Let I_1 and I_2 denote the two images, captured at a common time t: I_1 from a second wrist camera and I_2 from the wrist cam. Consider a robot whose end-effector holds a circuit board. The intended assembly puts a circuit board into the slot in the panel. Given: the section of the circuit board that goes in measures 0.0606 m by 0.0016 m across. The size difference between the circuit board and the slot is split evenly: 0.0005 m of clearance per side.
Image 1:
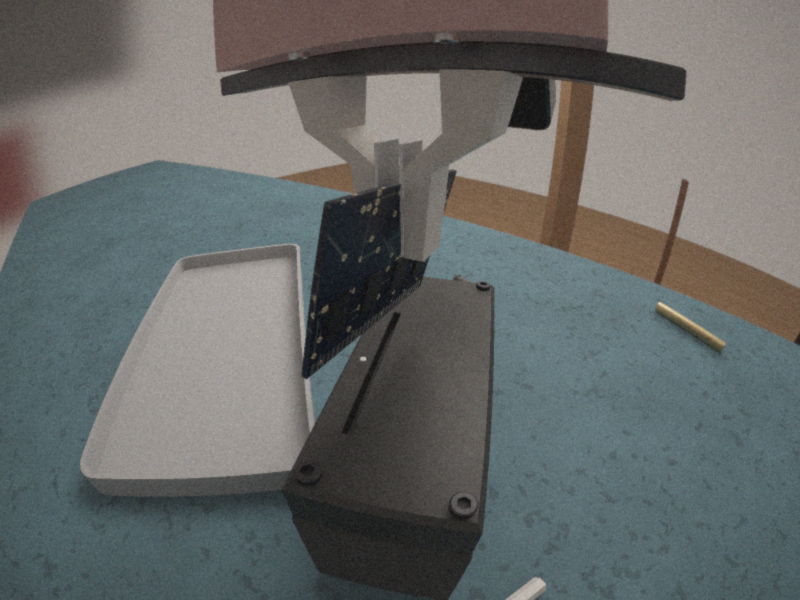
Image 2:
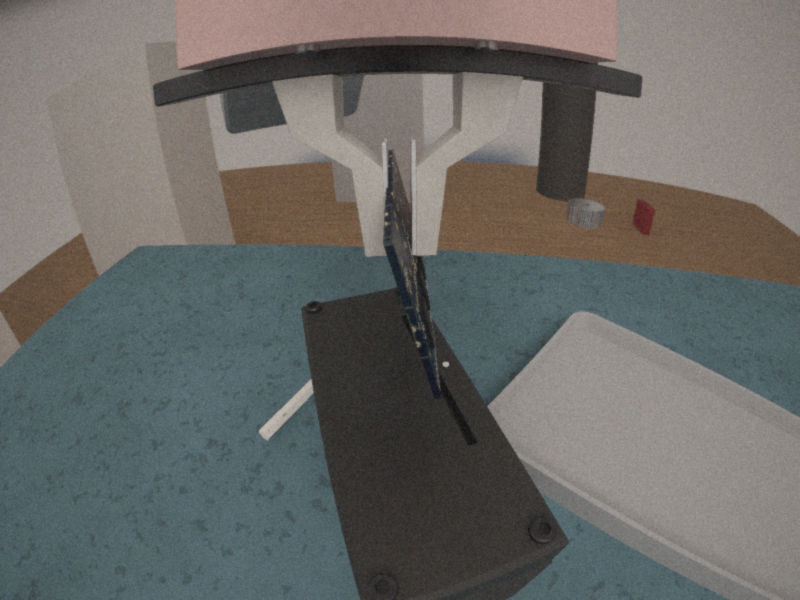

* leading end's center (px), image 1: (372, 323)
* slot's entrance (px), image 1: (376, 361)
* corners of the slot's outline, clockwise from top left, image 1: (394, 312), (400, 313), (350, 434), (341, 431)
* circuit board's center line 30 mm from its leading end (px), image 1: (396, 229)
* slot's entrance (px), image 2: (432, 368)
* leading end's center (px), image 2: (429, 317)
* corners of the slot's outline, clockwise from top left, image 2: (400, 315), (407, 313), (477, 441), (468, 444)
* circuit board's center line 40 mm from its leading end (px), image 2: (393, 193)
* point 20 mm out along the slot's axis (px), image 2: (433, 318)
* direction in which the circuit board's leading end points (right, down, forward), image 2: [0.26, 0.76, 0.59]
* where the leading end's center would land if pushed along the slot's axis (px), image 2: (428, 360)
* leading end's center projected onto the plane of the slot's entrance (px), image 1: (373, 369)
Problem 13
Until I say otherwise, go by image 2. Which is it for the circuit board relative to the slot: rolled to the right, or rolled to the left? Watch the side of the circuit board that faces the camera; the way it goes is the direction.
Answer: left
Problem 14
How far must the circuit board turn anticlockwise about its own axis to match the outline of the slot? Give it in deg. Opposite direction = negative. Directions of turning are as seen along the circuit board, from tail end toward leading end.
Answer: 17
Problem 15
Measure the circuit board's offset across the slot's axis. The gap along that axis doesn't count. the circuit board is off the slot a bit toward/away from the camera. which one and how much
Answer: away, 3.4 mm
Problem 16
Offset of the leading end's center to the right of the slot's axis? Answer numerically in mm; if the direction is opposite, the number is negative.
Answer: -1.4
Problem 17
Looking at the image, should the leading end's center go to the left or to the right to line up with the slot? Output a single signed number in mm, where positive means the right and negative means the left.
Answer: 1.4
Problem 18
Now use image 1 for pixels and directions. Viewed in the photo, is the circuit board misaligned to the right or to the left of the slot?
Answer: Left
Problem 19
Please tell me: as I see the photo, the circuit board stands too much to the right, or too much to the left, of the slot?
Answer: Too much to the left
